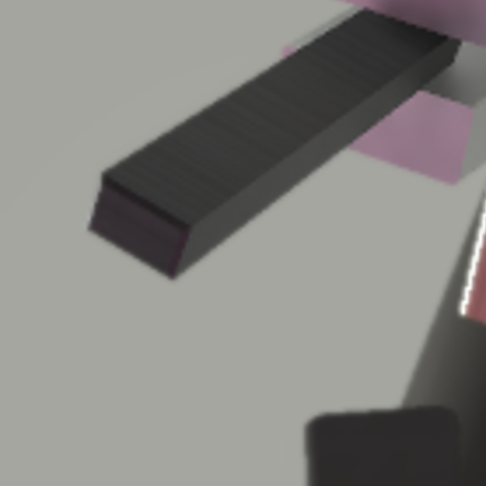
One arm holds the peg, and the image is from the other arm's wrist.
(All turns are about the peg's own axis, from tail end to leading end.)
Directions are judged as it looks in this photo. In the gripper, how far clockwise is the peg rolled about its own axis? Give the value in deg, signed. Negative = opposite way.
11
